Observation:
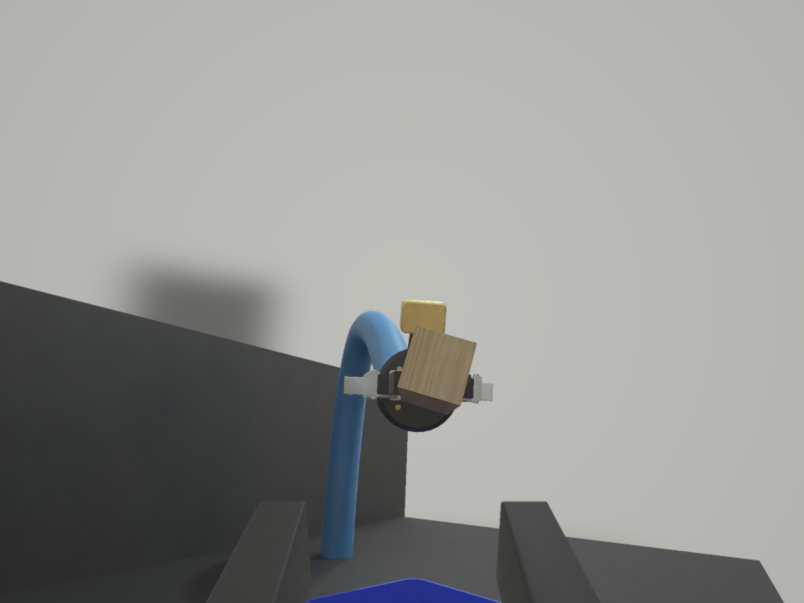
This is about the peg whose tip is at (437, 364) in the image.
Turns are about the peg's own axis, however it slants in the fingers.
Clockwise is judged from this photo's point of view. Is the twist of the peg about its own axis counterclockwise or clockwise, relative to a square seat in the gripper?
Clockwise
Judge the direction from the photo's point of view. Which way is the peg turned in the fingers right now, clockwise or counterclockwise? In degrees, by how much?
14° clockwise
